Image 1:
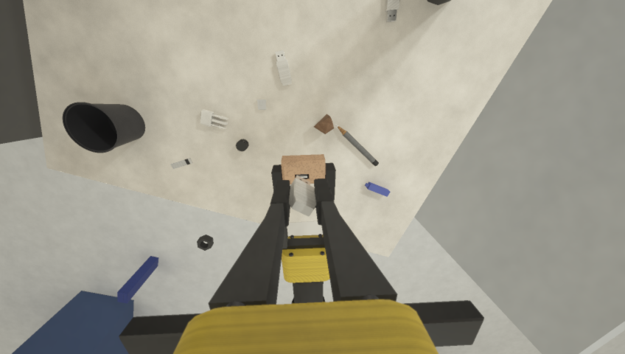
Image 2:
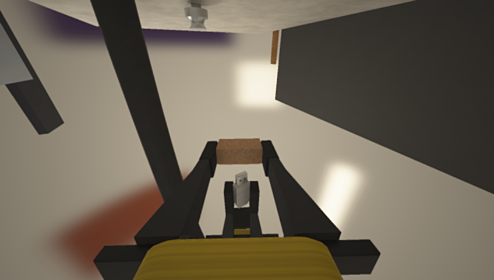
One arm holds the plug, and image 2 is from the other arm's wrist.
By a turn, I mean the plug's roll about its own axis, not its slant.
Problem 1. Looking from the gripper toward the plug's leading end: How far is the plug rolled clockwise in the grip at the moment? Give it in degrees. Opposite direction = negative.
+31

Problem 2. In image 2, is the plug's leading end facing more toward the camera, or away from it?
Toward

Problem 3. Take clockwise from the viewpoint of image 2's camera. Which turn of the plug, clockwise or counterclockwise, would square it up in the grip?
Clockwise

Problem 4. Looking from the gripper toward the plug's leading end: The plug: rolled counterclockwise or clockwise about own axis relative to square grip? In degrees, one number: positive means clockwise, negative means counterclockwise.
+31

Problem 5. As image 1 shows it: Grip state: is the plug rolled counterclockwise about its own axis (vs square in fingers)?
No
